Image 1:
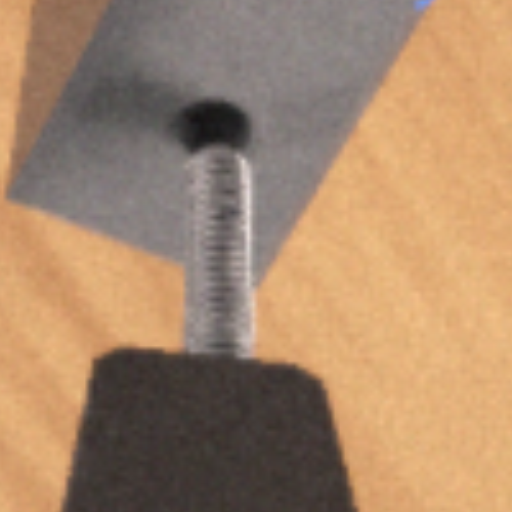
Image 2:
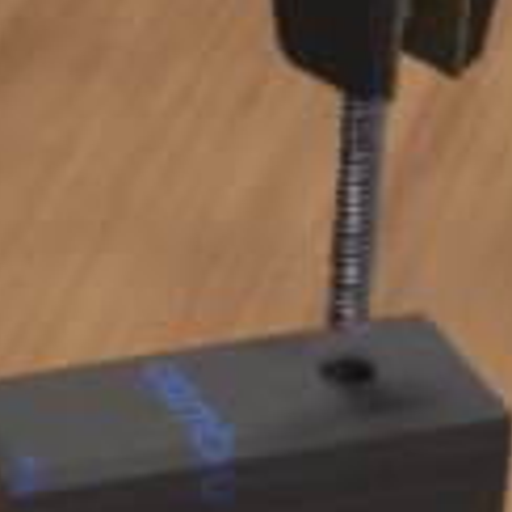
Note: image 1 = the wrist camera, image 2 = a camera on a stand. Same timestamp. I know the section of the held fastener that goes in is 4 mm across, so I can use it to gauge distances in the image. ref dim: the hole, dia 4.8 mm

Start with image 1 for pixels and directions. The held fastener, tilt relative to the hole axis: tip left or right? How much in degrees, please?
0 degrees
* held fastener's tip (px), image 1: (217, 170)
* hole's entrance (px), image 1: (214, 136)
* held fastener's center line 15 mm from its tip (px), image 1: (217, 329)
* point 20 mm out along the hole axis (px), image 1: (214, 344)
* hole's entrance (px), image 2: (347, 365)
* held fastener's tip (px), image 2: (347, 324)
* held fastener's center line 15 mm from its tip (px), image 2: (359, 161)
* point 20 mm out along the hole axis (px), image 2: (364, 149)
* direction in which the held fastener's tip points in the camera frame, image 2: [0.02, 0.80, 0.60]
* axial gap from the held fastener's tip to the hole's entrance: 4 mm
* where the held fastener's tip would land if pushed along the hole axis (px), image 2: (343, 366)
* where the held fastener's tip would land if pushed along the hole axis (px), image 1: (217, 133)
